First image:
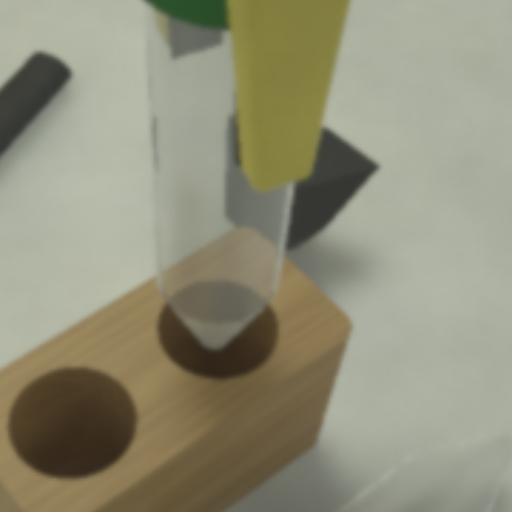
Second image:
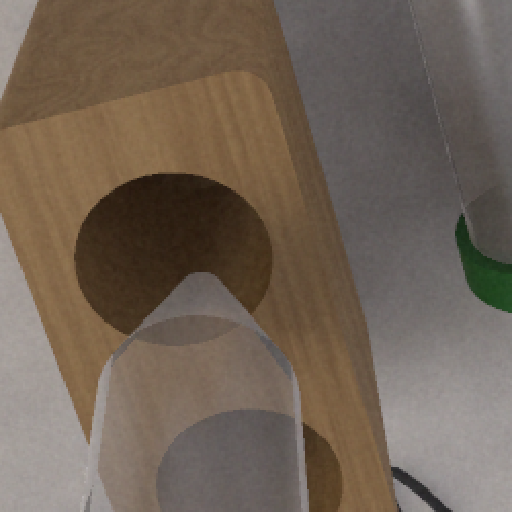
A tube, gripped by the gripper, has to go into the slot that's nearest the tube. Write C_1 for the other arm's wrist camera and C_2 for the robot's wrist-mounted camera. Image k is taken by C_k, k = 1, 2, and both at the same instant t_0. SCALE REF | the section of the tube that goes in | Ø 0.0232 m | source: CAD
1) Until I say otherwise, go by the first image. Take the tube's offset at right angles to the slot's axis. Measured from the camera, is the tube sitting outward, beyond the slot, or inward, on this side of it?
Inward
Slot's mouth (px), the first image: (217, 327)
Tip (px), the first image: (214, 337)
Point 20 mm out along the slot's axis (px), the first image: (222, 267)
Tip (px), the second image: (201, 291)
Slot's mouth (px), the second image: (173, 261)
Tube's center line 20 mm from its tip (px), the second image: (198, 396)
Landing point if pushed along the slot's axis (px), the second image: (202, 278)
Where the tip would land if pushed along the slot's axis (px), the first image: (213, 344)

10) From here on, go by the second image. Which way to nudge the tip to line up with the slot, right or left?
Left

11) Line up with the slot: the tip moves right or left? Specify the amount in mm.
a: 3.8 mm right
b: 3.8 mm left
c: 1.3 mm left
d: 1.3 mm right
b
